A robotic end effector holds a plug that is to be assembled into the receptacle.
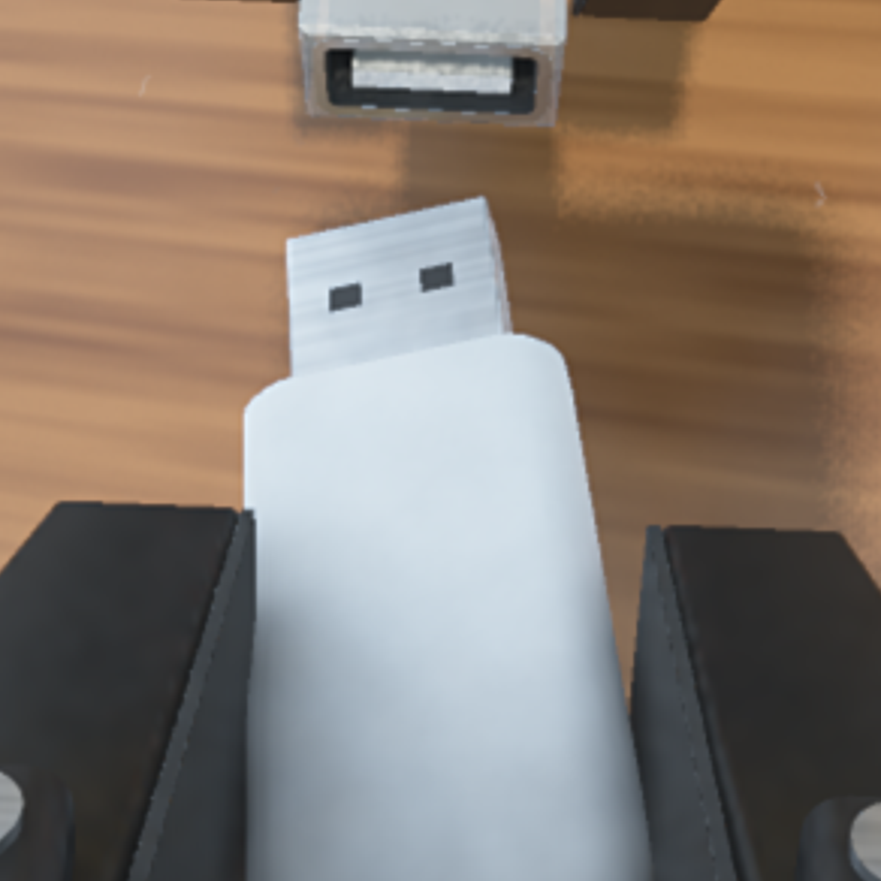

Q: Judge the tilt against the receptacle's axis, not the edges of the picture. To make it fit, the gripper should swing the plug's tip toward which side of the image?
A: Right
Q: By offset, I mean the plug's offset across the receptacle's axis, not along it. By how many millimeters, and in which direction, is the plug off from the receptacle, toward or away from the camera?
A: 4.3 mm away from the camera
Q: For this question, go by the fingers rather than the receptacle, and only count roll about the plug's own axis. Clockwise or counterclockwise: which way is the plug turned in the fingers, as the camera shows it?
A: counterclockwise
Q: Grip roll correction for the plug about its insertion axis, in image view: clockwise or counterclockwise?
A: clockwise
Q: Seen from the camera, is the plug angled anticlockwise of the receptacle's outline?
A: Yes
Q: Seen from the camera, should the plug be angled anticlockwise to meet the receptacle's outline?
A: No
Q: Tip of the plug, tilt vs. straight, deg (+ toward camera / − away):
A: -9°
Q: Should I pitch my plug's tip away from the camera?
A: No.
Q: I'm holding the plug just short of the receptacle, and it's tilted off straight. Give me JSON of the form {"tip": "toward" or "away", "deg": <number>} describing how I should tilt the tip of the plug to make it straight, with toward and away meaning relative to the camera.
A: {"tip": "toward", "deg": 9}
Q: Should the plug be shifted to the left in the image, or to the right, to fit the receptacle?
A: It should be shifted to the right.
